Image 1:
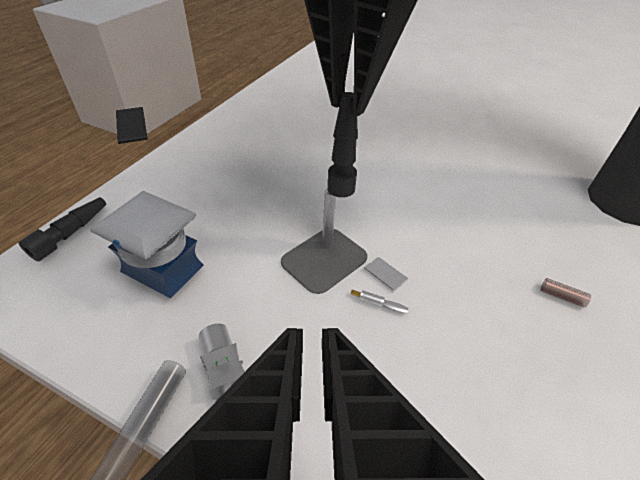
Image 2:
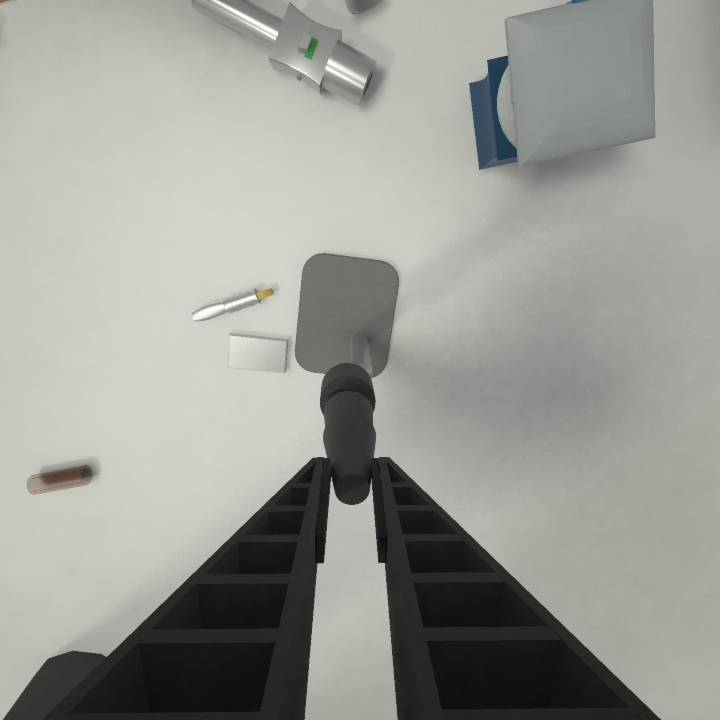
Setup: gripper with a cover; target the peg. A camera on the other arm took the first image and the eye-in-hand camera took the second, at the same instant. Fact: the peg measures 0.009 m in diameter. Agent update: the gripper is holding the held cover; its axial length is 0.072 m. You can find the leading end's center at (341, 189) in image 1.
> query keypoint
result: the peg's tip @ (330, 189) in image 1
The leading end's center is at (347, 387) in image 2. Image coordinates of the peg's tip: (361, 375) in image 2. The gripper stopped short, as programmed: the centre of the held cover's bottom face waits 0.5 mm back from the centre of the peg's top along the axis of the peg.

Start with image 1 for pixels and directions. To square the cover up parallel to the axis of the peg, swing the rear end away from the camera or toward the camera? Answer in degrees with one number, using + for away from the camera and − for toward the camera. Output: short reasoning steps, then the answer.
If it were straight, the cover would be seen about 52° from end-on
It's seen about 54° from end-on
Its rear end leans 54 - 52 = 2° away from the camera, so its leading end points toward the camera
Answer: -2
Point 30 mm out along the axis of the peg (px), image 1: (333, 155)
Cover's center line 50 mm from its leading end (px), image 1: (346, 127)
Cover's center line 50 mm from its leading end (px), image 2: (350, 446)
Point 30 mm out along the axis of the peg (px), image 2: (364, 403)
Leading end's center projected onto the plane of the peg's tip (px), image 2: (347, 386)
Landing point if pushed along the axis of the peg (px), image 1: (341, 189)

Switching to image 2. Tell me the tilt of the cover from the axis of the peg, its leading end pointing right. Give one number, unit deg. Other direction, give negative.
-2

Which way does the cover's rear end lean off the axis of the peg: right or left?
Right
